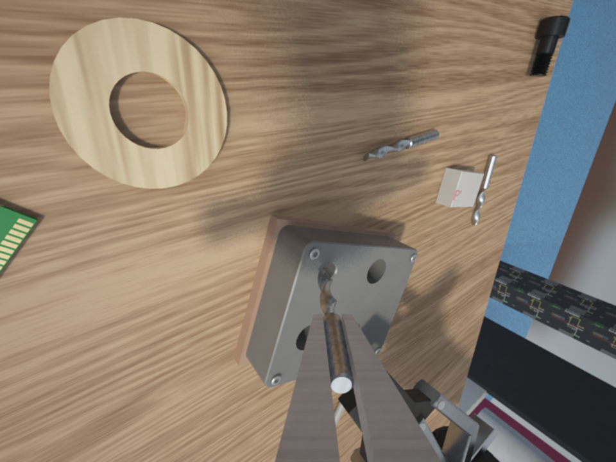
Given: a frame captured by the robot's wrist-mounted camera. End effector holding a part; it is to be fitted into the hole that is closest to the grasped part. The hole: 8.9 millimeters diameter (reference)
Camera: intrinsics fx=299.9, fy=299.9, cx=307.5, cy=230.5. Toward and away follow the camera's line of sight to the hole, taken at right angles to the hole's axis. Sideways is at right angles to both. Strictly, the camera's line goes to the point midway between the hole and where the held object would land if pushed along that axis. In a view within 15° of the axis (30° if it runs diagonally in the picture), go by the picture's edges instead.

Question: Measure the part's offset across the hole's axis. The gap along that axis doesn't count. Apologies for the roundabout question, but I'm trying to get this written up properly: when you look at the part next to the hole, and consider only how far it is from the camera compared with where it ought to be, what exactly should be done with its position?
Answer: Move it farther from the camera

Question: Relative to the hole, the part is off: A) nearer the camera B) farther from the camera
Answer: A

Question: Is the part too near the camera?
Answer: Yes

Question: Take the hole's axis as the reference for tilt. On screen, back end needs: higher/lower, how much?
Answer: Higher, 19°

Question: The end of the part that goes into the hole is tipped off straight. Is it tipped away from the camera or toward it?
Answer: away
